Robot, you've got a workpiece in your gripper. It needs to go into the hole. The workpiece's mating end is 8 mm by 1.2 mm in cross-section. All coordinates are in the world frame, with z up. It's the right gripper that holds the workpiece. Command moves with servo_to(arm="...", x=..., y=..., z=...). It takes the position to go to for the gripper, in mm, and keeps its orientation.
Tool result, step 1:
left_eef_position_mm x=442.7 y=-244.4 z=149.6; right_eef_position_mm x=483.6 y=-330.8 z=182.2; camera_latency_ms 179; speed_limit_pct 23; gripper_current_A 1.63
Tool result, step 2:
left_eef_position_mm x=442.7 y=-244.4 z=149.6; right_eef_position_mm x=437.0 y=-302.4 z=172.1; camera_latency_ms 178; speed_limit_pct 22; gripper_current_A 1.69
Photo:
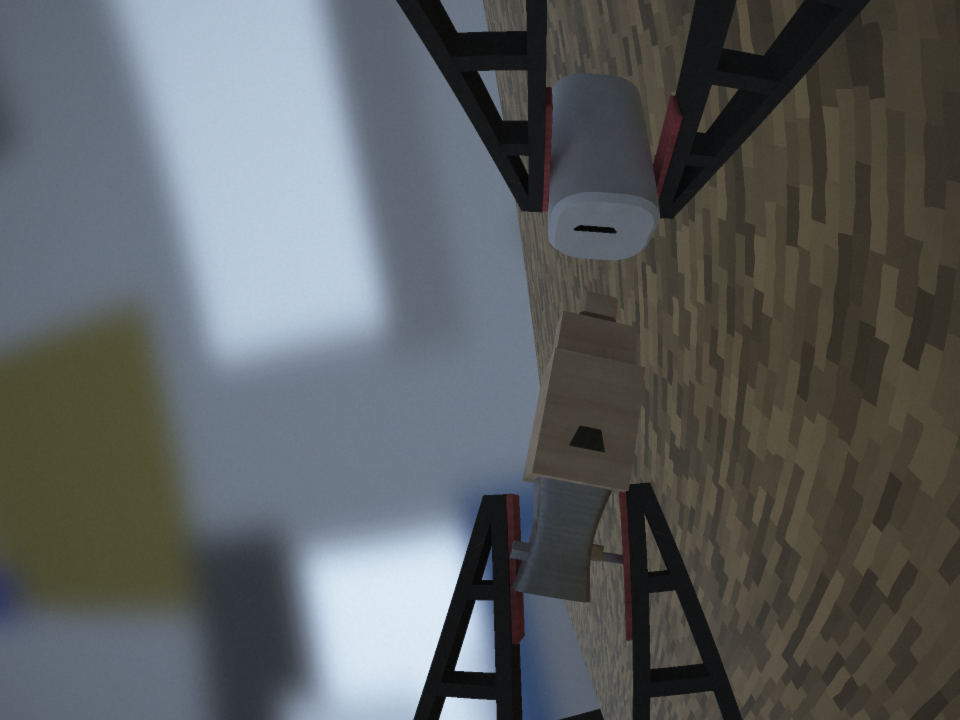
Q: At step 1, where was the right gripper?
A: x=483.6 y=-330.8 z=182.2

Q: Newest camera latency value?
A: 178 ms

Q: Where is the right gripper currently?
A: x=437.0 y=-302.4 z=172.1
